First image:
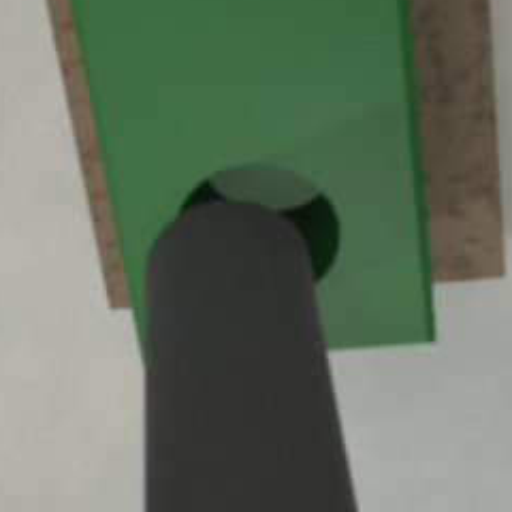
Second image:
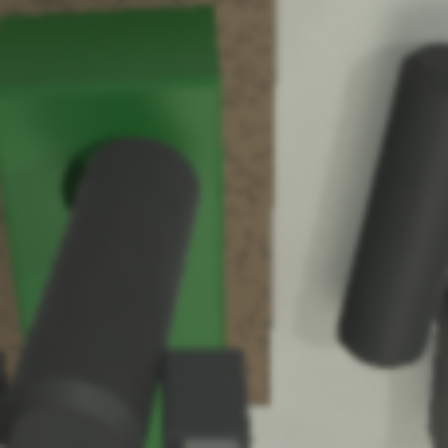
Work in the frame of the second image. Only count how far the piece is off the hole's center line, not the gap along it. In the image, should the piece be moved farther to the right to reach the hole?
No
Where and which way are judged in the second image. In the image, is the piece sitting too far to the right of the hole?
Yes
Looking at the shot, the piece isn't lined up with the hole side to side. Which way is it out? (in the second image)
Right
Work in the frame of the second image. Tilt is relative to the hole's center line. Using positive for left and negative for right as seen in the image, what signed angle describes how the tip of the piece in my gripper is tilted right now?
-9°
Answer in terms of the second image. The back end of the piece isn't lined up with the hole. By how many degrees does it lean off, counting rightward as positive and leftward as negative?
-9°
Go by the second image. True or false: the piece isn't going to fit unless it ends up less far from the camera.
False
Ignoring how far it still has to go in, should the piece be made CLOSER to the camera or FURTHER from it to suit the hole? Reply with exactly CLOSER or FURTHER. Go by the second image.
FURTHER
